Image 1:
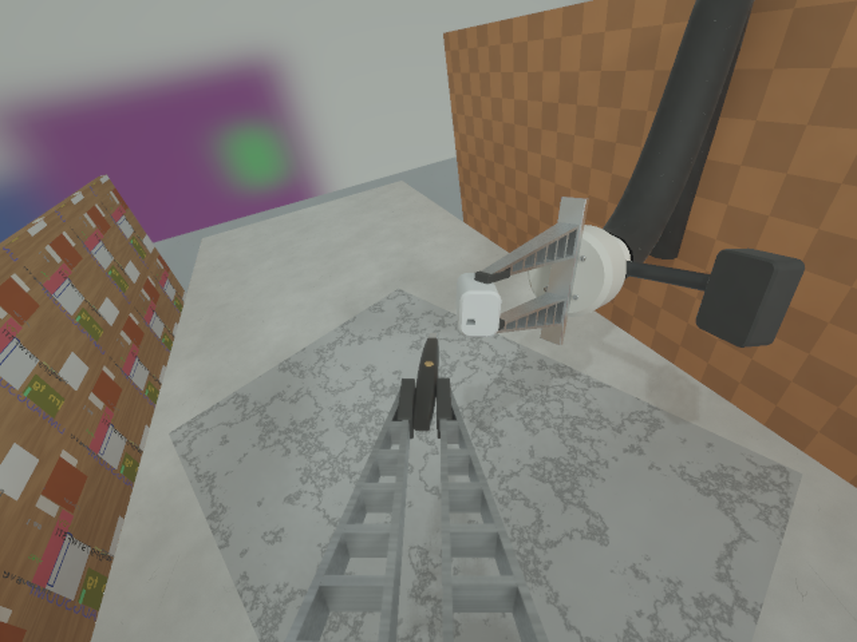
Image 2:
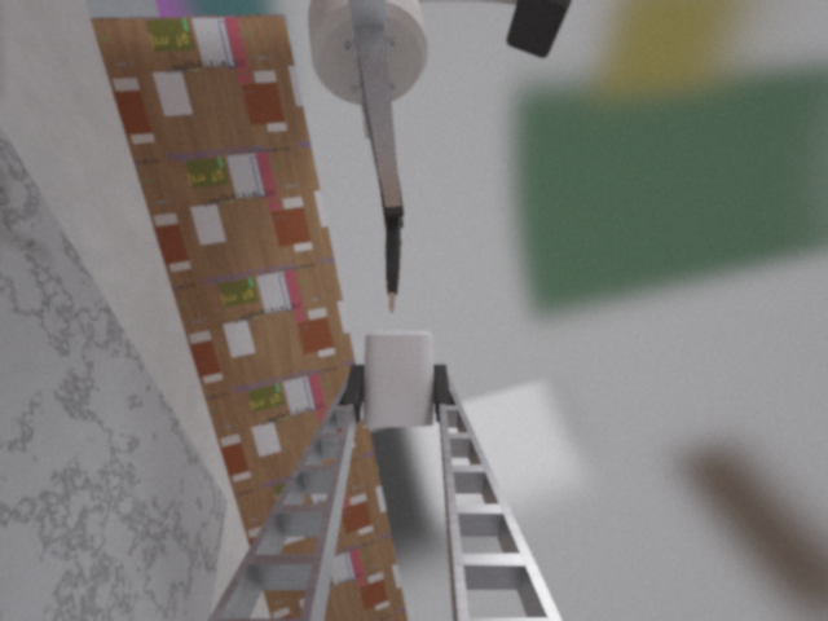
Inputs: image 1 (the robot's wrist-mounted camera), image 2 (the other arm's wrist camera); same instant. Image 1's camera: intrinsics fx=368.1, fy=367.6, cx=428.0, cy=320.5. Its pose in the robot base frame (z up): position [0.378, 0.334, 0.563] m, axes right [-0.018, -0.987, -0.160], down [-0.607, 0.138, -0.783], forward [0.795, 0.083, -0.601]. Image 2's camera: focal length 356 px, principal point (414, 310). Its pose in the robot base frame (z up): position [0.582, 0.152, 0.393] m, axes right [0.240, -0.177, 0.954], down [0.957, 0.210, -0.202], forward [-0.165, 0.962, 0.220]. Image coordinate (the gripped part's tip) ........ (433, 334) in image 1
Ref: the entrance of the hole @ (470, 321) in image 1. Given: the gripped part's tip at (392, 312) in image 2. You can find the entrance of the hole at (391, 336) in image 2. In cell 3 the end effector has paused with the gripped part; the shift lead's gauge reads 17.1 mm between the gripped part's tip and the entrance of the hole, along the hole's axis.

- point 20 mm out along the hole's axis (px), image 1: (473, 335)
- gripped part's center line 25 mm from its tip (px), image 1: (430, 354)
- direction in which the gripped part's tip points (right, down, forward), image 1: [0.07, -0.39, 0.92]
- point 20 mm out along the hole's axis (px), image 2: (391, 297)
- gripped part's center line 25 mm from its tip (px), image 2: (392, 271)
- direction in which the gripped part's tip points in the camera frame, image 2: [0.00, 0.97, -0.26]
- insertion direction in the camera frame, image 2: [0.00, 0.98, -0.21]
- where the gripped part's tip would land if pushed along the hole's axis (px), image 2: (391, 342)
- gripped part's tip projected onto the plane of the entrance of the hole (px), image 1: (433, 322)

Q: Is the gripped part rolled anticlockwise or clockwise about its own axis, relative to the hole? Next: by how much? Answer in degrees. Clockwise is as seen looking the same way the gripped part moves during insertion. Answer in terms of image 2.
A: Hard to tell from this view: probably between 27° clockwise and 10° anticlockwise. A closer look or another angle would help.

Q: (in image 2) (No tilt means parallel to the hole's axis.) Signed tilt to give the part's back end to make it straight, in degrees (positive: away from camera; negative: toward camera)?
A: -3°

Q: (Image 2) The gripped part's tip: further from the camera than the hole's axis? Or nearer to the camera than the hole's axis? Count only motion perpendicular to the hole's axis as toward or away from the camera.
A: further
